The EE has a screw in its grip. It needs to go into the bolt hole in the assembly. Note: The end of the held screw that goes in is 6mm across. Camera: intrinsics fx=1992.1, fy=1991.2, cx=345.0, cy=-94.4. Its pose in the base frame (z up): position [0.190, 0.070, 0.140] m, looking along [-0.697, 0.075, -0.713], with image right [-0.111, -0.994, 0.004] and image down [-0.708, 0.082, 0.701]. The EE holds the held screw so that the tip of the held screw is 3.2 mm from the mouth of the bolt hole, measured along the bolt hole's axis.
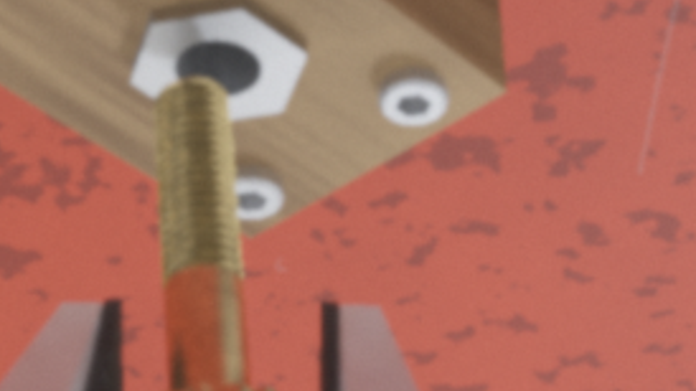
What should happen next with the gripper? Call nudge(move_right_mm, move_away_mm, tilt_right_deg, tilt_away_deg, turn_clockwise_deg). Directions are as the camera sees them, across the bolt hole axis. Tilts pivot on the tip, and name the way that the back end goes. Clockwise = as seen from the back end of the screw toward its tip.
nudge(2.0, -0.2, -6, 1, 0)
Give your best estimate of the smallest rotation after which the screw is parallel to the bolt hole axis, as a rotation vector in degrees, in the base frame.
[-6, 1, 0]
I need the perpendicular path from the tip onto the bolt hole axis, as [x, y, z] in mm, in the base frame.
[-0.2, -2.0, 0.0]
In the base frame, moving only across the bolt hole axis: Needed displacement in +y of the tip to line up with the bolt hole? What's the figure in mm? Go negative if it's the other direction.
-2
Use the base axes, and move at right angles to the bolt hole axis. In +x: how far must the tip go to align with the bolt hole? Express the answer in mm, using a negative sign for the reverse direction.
0
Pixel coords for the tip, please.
[191, 100]
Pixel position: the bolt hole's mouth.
[218, 69]
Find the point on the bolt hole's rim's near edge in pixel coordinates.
[220, 40]
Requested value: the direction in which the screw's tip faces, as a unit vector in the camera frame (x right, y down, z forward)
[-0.10, -0.70, 0.71]
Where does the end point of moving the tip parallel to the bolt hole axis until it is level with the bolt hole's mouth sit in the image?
[193, 69]
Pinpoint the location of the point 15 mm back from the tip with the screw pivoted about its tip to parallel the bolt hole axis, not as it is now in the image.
[180, 257]
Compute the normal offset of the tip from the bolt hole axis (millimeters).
2 mm
